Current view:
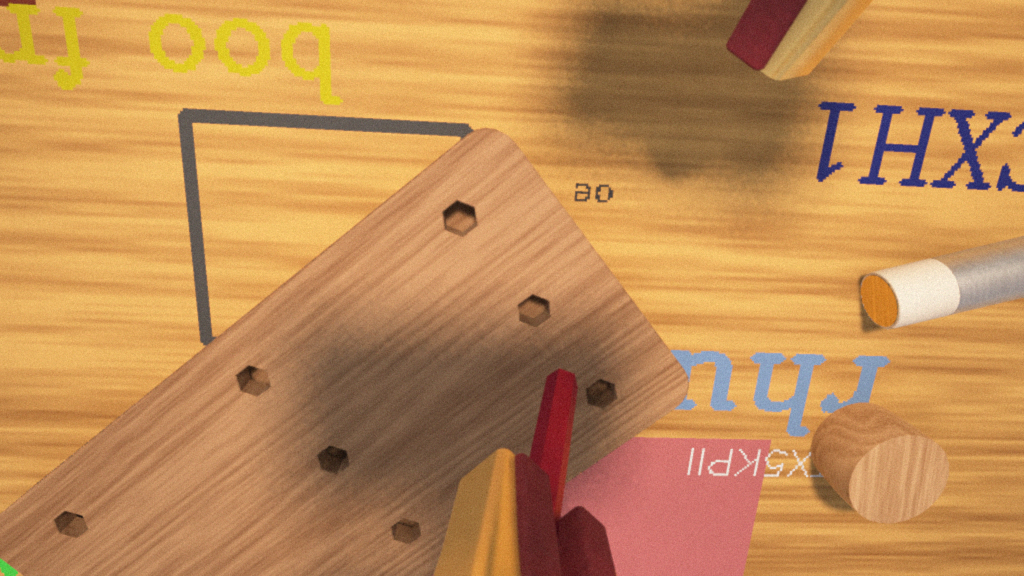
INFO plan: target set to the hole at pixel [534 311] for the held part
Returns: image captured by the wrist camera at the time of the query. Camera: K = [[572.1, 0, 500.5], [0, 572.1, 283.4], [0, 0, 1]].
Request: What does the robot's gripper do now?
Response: Swing the held part's tail end 17° to the right and 6° nearer to the camera, pivoting on its tip. Roll it 6° clockwise, as seen from its tail end. Move the held part 1 mm to the left and 14 mm nearer to the camera. Then push it straight in.
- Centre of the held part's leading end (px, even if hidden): [562, 380]
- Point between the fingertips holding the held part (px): [534, 513]
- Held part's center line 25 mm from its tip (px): [547, 465]
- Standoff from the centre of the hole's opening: 9 mm
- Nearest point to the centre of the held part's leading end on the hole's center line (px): [538, 325]
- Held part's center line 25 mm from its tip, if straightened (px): [584, 444]
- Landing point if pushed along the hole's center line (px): [556, 363]
